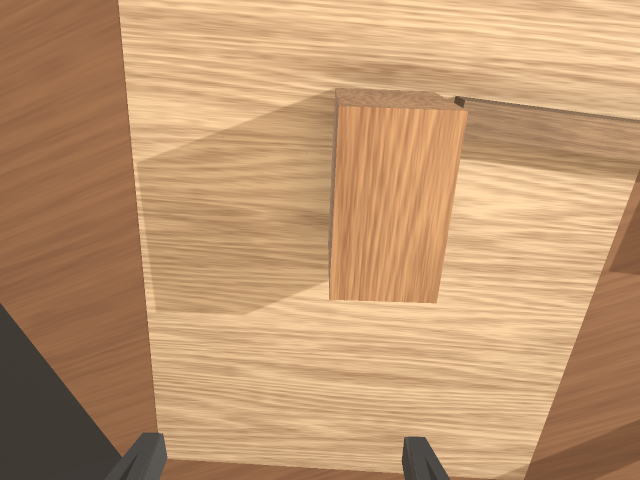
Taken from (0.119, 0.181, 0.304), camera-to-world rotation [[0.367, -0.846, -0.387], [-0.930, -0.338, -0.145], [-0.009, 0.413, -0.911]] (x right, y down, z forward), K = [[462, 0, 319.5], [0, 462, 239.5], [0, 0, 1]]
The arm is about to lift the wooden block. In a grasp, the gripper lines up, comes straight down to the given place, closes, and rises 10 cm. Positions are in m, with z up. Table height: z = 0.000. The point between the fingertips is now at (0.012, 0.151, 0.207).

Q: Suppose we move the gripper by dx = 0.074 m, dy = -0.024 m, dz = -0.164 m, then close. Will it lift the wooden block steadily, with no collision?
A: Yes.

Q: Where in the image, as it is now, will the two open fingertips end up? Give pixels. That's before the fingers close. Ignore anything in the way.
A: (330, 128) and (454, 130)

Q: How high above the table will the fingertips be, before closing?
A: 0.044 m
